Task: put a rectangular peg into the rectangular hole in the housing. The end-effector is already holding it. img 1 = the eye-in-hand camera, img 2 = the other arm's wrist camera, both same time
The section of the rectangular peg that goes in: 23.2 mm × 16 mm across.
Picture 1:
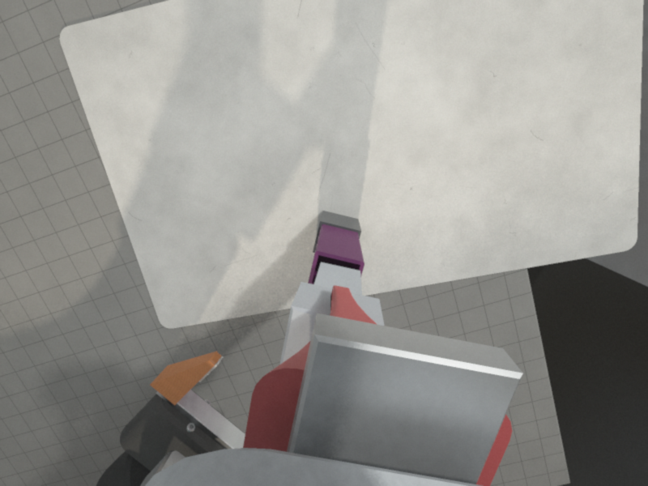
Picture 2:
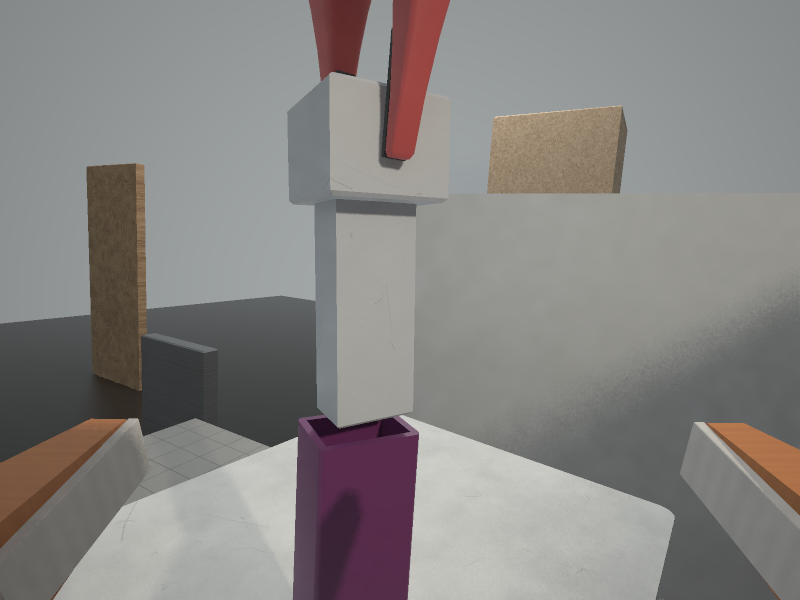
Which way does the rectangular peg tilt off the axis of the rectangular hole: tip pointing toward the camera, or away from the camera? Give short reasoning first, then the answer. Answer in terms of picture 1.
If it were straight, the rectangular peg would be seen about 21° from end-on
It's seen about 19° from end-on
Its rear end leans 21 - 19 = 2° toward the camera, so its tip points away from the camera
Answer: Away
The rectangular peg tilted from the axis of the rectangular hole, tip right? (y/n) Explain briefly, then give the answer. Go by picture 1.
Tip at (337, 278)
10 mm back along its center line: (337, 284)
If it were straight, that would be at (337, 285)
The difference has a component of 0.7 px left
At about 1.8 px/mm, that's 0.7 / 1.8 = 0.4 mm
Its rear end leans asin(0.4 / 10) = 2° that way, so its tip points right
Answer: Yes
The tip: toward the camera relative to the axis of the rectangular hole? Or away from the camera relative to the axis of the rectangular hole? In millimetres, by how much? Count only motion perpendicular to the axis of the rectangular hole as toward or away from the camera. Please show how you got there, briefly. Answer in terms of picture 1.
Picture 1: tip at (337, 278), rectangular hole at (335, 274)
Picture 2: tip at (364, 412), rectangular hole at (357, 426)
Let g be the gap along the axis, d the offset away from picture 1's camera, and s the offset to the right in picture 1
s ≈ 1.2 mm
In picture 1 it looks 2.8 mm out along the axis: 0.34 g + 0.94 d - 0.01 s = 2.8
In picture 2 it looks 3.9 mm out along the axis: 0.92 g - 0.32 d + 0.24 s = 3.9
Solving: g = 4.4 mm, d = 1.4 mm
Answer: Away, 1.4 mm
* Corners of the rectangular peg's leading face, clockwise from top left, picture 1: (322, 263), (358, 271), (353, 294), (317, 286)
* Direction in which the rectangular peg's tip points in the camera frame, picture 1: [0.07, -0.24, 0.97]
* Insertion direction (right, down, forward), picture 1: [0.04, -0.27, 0.96]
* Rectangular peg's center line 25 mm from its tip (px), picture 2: (364, 327)
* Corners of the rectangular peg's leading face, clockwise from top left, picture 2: (320, 410), (385, 398), (409, 413), (339, 428)
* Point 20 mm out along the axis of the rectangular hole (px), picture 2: (361, 359)
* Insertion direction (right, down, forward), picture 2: [-0.06, 0.99, 0.13]
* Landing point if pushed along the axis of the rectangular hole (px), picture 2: (363, 426)
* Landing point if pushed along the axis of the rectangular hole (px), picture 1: (337, 276)
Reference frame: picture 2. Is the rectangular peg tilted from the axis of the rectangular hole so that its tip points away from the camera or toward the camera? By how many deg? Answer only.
0 deg
